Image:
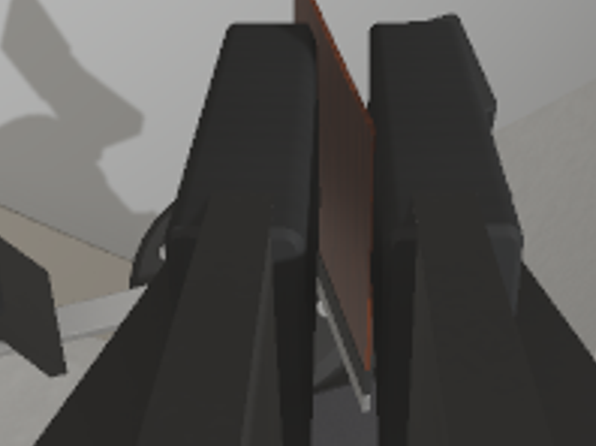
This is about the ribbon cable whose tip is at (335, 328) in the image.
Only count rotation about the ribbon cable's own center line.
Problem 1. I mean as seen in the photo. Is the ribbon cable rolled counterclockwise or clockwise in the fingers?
counterclockwise
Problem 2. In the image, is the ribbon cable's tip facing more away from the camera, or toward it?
away
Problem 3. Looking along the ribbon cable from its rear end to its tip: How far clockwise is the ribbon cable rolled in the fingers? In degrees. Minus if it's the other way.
-17.4
